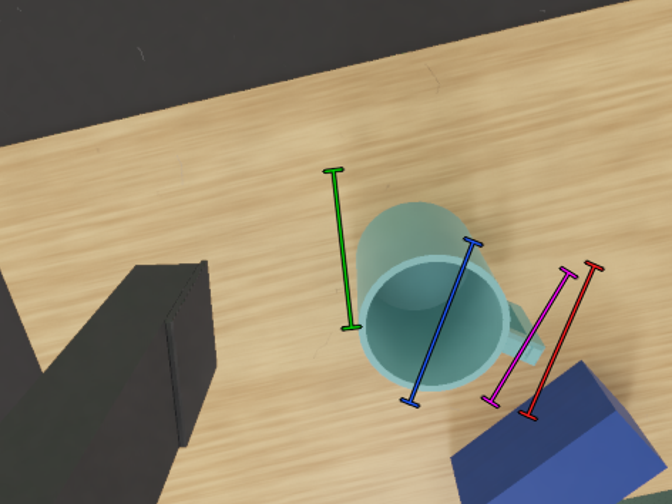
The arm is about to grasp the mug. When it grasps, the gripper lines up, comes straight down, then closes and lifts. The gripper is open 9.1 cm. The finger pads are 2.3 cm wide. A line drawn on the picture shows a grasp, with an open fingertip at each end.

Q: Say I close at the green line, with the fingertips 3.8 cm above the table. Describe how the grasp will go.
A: A finger catches its edge, and pushes it aside.
